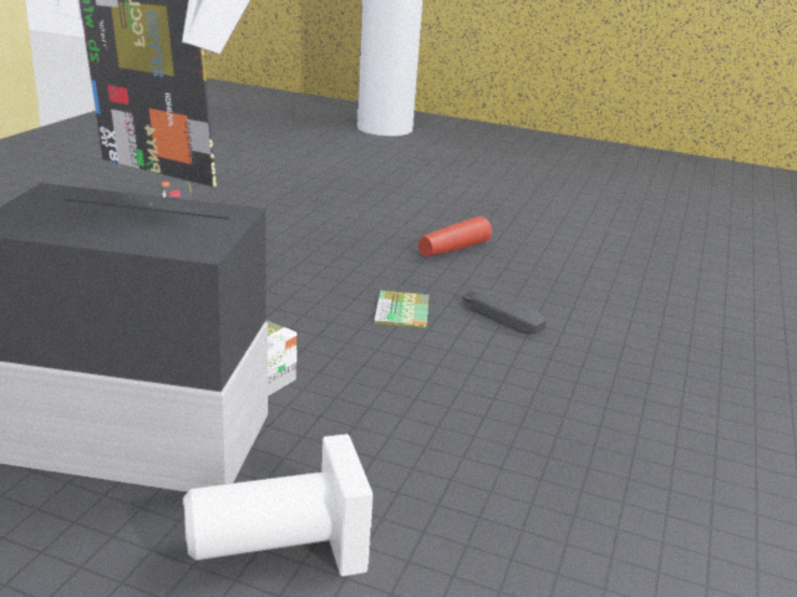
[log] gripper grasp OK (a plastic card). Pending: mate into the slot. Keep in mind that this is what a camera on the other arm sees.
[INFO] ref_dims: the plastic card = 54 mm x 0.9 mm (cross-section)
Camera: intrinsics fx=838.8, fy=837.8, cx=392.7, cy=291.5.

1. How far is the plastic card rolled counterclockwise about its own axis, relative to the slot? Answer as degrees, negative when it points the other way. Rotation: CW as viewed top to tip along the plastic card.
-26
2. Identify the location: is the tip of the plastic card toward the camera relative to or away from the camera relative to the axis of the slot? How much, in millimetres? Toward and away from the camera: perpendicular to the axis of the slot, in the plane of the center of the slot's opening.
8 mm away
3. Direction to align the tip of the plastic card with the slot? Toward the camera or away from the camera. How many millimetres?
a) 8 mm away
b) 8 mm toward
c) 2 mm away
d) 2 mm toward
b
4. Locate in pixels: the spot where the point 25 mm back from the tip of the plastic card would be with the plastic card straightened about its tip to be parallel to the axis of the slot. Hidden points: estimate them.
(151,96)
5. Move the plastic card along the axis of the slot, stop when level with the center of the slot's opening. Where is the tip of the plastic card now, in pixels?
(158,200)
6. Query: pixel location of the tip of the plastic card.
(156,172)
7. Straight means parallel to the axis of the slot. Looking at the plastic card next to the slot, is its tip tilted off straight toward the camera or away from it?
Its tip is tilted off toward the camera.
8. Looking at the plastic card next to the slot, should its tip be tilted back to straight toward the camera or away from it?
Its tip should be tilted back away from the camera.
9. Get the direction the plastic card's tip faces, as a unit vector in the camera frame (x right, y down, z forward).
[0.00, 0.91, 0.42]
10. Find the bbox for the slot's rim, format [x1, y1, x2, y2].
[65, 198, 228, 219]
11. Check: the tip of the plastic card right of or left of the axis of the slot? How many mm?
4 mm right
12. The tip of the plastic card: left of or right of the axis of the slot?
right
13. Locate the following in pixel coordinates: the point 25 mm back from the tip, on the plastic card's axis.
(147,96)
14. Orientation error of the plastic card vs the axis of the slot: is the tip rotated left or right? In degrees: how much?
3° right
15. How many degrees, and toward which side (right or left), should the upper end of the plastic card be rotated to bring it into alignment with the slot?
3° to the right
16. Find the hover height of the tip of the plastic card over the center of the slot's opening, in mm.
10
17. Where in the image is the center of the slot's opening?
(146,209)
